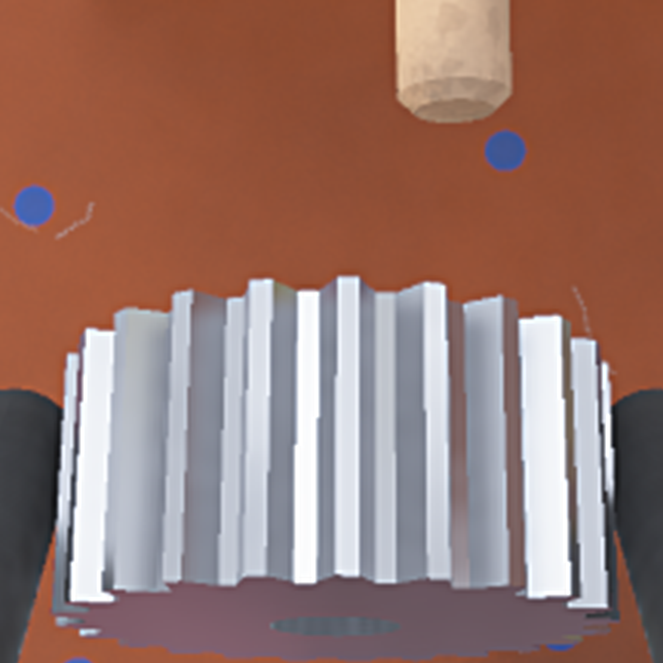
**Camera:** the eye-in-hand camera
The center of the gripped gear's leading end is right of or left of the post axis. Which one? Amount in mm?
10.6 mm left

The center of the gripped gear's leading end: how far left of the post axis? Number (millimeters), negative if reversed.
+10.6

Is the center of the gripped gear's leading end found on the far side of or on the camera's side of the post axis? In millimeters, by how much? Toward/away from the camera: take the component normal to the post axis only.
7.9 mm to the camera's side

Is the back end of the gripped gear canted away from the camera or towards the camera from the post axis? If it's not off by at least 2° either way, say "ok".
Towards

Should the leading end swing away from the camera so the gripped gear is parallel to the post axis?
No

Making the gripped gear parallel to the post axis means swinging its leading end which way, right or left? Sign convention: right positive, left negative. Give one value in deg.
-0.7
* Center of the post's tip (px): (454, 111)
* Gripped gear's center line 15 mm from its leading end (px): (335, 558)
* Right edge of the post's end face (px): (495, 109)
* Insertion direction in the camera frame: [-0.02, -1.00, 0.05]
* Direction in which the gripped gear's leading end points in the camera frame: [0.01, -0.96, 0.27]
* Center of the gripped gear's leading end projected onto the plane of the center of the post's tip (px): (332, 87)
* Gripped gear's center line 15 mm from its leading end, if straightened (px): (340, 561)
